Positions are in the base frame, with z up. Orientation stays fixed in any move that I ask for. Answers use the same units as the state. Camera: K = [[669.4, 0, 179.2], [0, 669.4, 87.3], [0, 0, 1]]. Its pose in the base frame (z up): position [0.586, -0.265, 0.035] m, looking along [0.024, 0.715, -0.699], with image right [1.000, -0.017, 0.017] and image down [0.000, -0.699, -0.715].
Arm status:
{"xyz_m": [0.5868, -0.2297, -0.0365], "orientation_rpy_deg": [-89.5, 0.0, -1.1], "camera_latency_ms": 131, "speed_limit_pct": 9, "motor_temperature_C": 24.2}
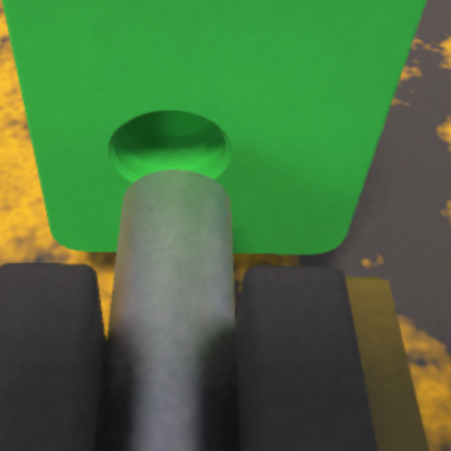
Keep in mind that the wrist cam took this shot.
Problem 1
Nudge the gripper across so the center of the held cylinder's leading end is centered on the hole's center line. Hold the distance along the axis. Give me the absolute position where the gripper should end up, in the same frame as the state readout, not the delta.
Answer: [0.5857, -0.2297, -0.0373]
